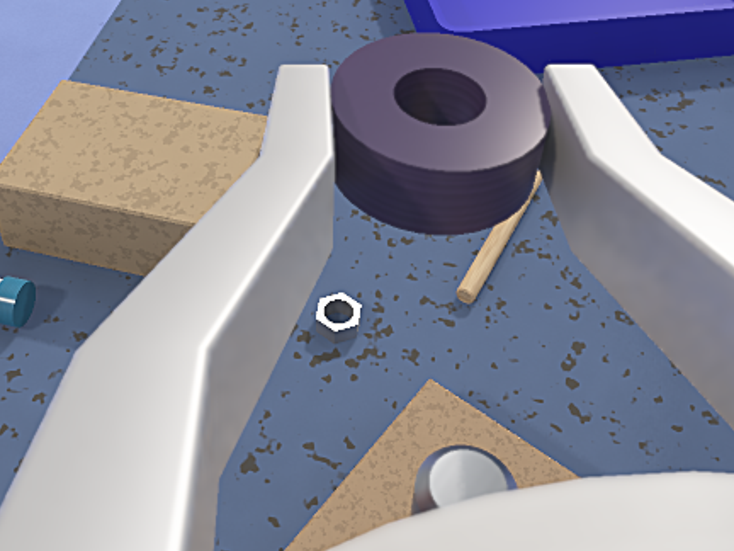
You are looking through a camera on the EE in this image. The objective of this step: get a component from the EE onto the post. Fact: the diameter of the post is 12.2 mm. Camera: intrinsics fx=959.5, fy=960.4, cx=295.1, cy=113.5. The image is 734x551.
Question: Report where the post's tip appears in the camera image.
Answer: (468, 485)

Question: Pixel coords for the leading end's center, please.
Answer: (429, 160)

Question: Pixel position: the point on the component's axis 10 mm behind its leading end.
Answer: (438, 106)

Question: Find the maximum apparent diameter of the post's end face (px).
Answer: 81

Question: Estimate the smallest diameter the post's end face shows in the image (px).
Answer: 69

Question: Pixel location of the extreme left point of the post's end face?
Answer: (429, 476)

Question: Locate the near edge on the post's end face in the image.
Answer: (463, 521)

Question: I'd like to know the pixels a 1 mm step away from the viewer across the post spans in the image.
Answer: 7.9

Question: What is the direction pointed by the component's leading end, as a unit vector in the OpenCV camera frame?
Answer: [-0.02, 0.77, 0.64]

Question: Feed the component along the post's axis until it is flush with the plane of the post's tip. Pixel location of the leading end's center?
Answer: (423, 211)

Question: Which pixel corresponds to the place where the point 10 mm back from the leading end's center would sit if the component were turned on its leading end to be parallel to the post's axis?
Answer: (436, 107)

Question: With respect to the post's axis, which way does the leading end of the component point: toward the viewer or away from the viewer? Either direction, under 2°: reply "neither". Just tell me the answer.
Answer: neither

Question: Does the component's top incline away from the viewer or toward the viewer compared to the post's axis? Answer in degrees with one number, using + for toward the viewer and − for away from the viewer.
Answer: -1

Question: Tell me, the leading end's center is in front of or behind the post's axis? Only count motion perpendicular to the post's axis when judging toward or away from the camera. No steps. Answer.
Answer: behind

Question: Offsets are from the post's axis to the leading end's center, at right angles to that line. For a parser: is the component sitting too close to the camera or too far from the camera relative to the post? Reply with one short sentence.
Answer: It is too far from the camera.
